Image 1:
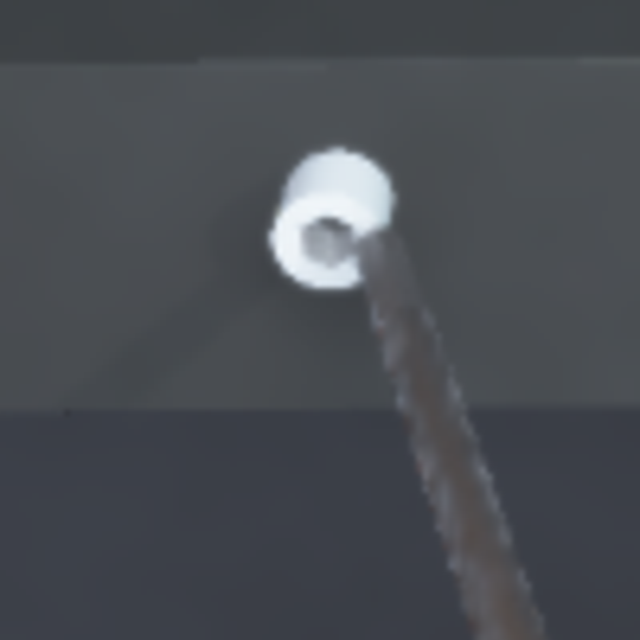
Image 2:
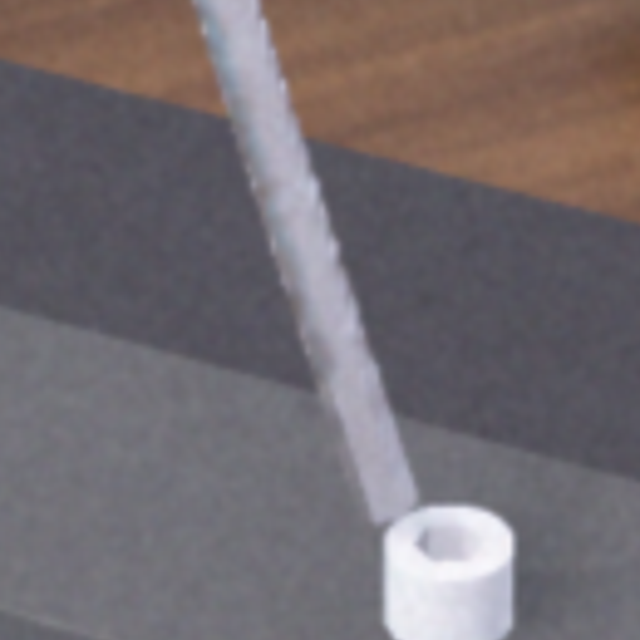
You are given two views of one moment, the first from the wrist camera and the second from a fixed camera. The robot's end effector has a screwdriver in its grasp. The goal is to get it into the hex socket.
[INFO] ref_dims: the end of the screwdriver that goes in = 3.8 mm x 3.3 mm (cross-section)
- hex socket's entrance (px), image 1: (328, 241)
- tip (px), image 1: (377, 246)
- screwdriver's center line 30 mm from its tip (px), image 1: (471, 524)
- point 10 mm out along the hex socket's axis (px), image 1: (306, 327)
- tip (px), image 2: (389, 510)
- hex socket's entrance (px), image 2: (449, 543)
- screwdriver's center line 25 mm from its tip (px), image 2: (272, 146)
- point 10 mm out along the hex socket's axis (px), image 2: (448, 406)
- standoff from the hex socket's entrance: 1.7 mm
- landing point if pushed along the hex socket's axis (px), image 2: (389, 533)
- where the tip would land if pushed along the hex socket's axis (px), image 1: (380, 233)
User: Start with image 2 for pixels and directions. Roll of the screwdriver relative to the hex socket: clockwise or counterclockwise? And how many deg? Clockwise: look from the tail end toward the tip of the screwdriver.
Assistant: Hard to tell from this view: probably between 5° clockwise and 26° counterclockwise. A closer look or another angle would help.
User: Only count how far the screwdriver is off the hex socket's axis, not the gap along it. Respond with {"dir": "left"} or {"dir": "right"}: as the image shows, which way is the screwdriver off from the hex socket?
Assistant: {"dir": "left"}
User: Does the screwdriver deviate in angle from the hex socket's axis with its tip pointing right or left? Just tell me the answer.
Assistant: right
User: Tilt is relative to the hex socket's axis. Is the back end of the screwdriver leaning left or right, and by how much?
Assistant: Left, 16°
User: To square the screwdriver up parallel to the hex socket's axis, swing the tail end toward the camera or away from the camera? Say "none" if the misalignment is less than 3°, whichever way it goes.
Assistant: toward
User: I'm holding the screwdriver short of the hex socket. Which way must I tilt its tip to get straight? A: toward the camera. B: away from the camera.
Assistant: B
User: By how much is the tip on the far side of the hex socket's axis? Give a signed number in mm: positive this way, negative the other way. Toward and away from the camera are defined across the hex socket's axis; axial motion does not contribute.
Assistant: 1.1
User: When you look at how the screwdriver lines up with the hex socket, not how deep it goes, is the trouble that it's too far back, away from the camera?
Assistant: Yes
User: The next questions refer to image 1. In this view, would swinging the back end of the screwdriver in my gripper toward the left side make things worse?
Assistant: No
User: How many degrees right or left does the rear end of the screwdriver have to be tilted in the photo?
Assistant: 18° left.
